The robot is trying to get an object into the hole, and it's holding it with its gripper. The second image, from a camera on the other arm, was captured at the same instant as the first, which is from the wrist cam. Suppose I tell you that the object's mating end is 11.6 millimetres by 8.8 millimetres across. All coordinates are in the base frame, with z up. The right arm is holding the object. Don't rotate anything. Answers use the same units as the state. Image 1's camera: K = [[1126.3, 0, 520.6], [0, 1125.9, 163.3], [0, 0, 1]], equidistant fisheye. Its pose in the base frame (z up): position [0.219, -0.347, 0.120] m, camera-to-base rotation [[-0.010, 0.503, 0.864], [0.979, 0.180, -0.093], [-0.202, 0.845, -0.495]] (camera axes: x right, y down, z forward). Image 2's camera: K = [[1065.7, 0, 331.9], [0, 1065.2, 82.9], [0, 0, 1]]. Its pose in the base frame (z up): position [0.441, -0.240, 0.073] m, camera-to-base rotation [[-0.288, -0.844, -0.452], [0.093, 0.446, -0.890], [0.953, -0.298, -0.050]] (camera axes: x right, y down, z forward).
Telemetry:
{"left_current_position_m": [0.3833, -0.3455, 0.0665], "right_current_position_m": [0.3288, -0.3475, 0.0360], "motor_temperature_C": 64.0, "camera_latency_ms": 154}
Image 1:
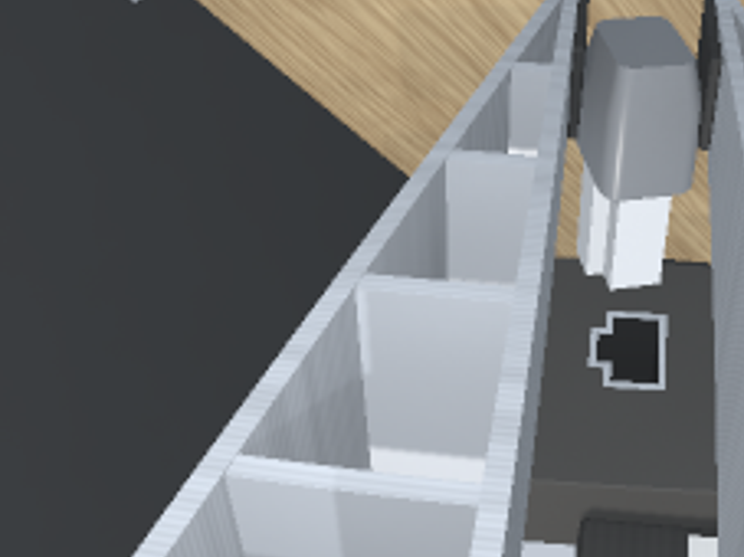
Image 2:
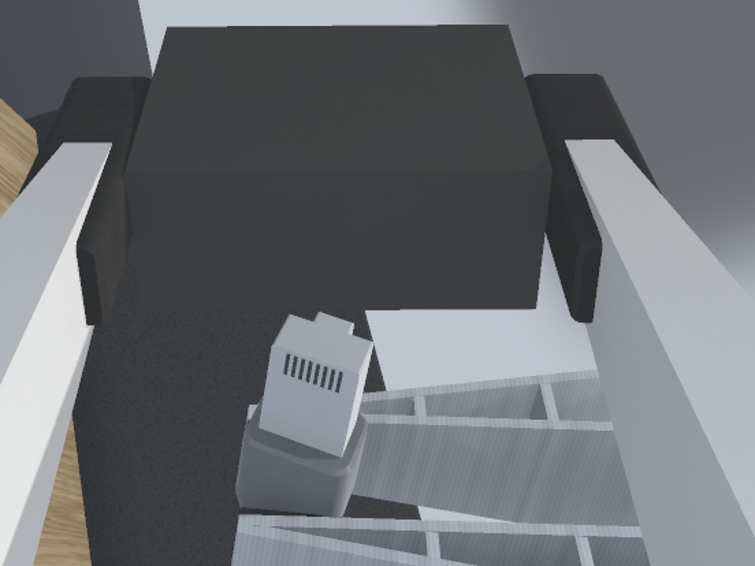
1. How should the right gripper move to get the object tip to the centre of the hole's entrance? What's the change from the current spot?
[0.0197, 0.0046, 0.0044]

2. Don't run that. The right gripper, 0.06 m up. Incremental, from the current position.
[0.0000, 0.0000, 0.0600]
